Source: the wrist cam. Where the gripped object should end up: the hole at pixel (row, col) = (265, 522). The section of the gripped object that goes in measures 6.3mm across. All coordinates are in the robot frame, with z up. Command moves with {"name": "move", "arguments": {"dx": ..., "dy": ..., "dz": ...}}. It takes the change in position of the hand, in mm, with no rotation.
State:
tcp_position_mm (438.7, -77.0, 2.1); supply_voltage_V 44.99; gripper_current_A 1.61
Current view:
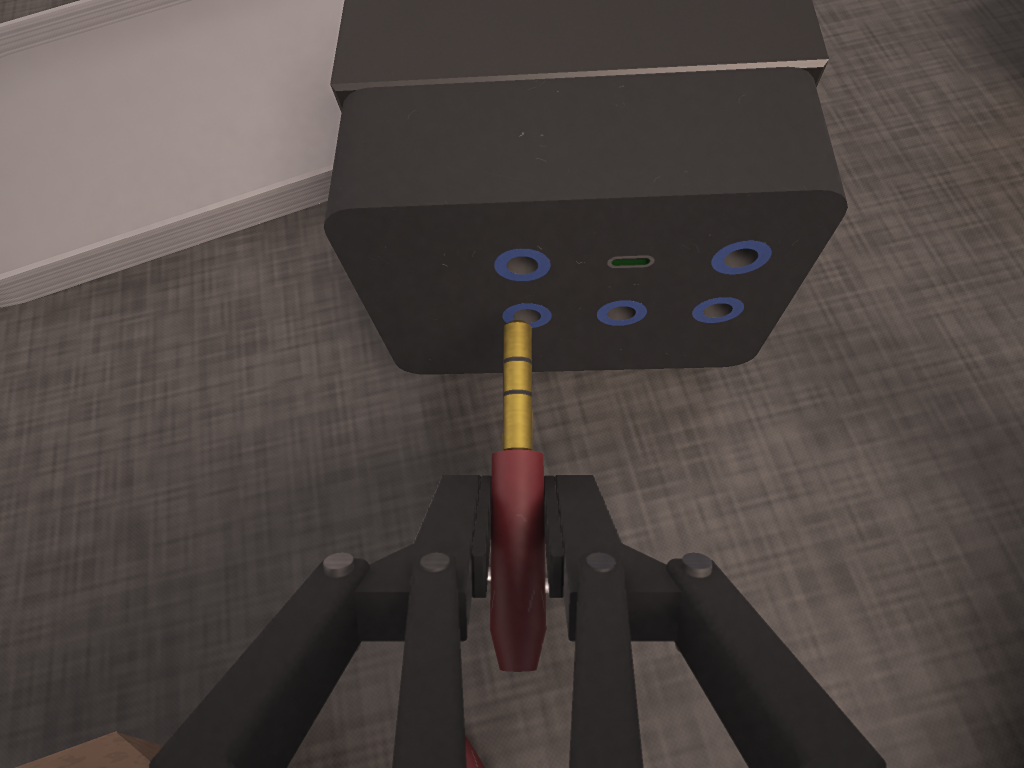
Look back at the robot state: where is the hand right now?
(438.7, -77.0, 2.1)

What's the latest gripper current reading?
1.61 A

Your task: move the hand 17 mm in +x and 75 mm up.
{"name": "move", "arguments": {"dx": 17.0, "dy": 0.0, "dz": 75.0}}
